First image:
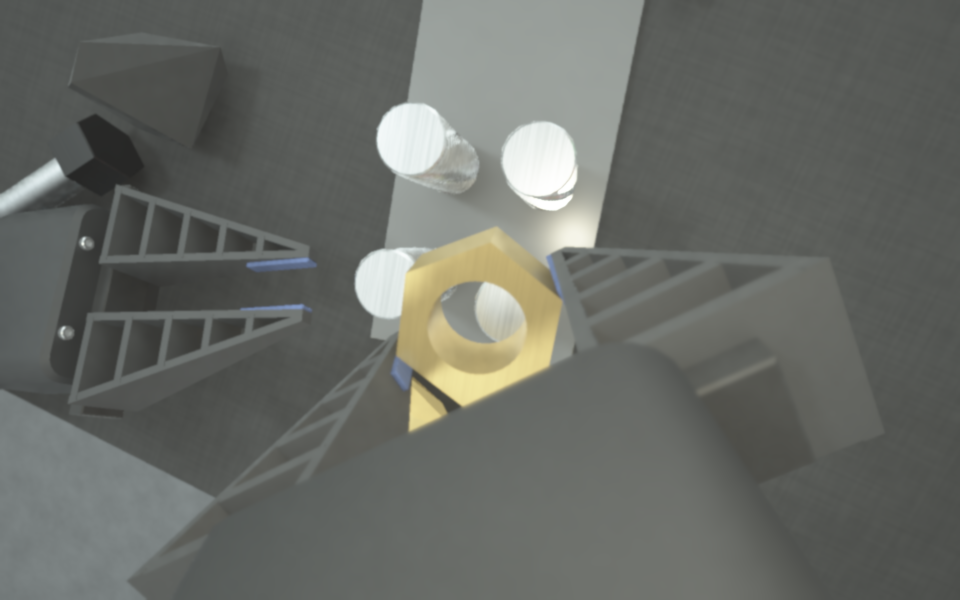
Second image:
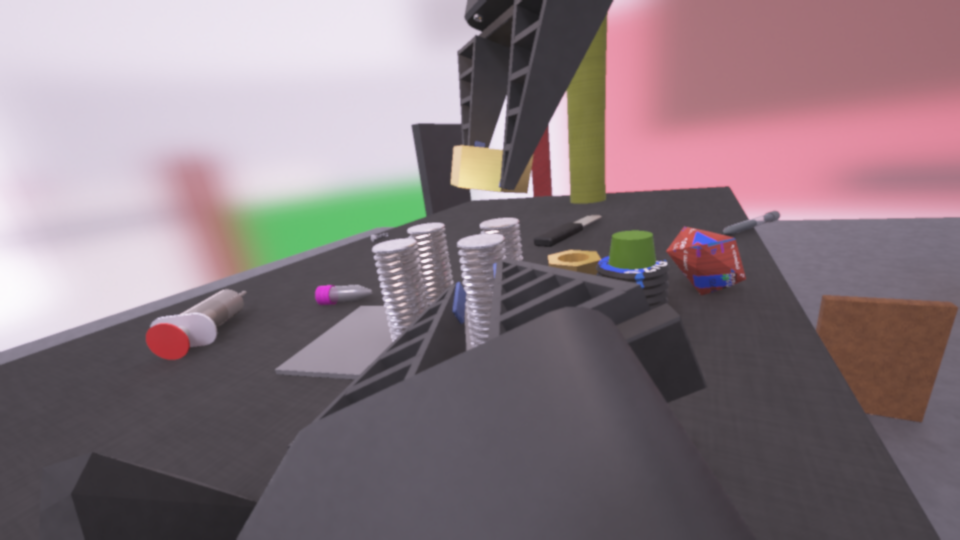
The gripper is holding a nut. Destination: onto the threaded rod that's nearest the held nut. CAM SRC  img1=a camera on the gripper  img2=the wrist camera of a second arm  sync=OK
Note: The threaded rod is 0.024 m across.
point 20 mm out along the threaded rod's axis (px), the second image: [495, 187]
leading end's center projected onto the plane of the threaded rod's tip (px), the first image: [494, 296]
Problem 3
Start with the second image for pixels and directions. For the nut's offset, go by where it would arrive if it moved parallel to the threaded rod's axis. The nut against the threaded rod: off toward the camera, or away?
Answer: toward the camera
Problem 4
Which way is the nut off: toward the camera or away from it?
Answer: Toward the camera, 5 mm.
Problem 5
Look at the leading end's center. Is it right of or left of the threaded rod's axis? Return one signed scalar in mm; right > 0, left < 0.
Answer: -4
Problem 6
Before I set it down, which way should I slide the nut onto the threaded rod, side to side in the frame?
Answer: Right
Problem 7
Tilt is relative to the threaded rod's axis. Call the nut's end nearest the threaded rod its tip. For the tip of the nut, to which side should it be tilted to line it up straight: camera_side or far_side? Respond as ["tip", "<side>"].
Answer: ["tip", "far_side"]
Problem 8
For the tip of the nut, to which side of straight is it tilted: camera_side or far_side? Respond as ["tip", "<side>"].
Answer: ["tip", "camera_side"]
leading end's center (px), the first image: [484, 303]
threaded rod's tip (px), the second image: [499, 221]
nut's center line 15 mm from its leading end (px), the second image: [491, 160]
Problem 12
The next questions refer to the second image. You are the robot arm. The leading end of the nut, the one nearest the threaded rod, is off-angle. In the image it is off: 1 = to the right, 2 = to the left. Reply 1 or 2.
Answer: 2
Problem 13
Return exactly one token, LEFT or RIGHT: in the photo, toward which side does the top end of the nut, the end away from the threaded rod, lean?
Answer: RIGHT
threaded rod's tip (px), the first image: [510, 309]
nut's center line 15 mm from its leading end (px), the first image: [478, 321]
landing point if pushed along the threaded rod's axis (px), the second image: [492, 224]
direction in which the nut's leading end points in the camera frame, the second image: [-0.11, 0.95, 0.28]
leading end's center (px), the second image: [488, 189]
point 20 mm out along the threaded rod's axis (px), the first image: [502, 317]
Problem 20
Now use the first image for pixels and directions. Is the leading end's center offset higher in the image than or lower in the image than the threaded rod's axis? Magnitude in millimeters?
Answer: 4 mm higher
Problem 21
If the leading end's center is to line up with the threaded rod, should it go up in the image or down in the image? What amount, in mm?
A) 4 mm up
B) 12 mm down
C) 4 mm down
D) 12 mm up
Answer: C
